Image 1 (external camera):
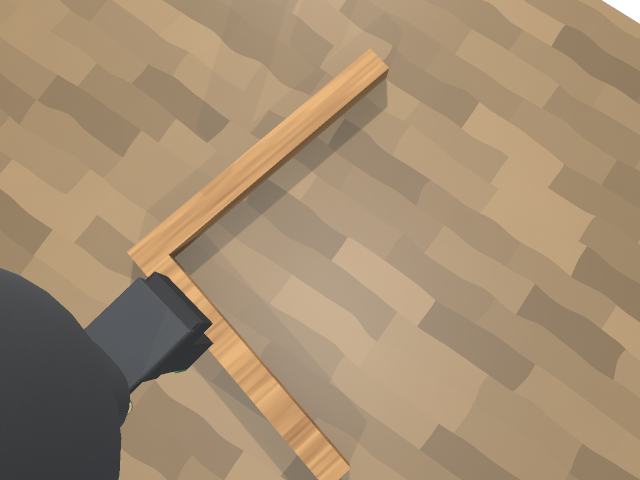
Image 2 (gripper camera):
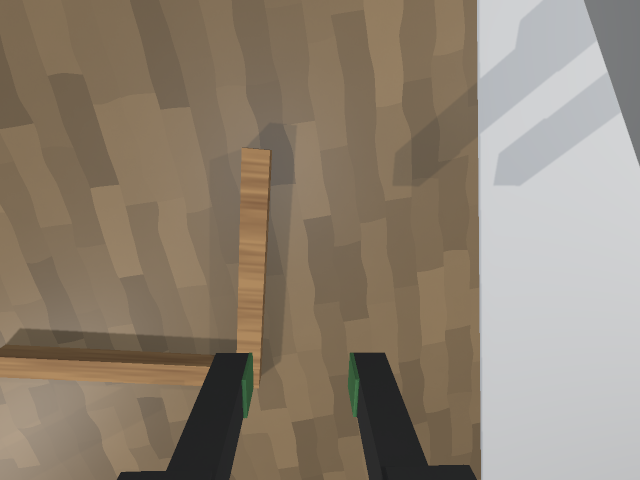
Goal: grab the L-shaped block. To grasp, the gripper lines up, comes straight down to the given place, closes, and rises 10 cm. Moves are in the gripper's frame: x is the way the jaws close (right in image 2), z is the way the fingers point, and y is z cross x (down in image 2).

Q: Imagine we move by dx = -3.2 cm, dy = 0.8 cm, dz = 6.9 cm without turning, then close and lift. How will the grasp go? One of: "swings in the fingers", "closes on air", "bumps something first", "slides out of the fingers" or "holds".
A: holds
